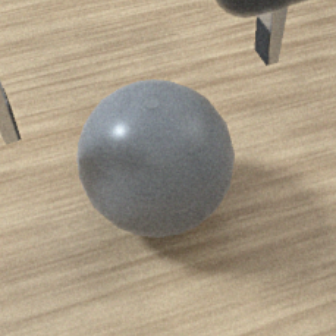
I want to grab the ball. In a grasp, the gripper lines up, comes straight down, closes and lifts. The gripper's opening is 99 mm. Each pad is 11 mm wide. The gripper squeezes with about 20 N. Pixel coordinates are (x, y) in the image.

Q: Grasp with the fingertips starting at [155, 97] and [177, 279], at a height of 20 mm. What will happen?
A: It's held firmly, and lifts cleanly.
